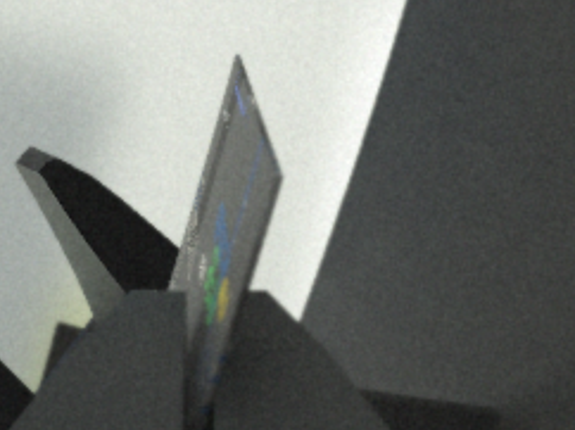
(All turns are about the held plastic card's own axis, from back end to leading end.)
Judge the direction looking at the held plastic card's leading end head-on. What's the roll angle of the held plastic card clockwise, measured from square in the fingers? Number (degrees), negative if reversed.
-15
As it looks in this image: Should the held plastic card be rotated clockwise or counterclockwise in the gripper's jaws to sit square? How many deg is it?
counterclockwise, 15°
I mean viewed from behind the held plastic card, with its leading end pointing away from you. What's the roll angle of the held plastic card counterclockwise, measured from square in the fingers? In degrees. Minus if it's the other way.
-15
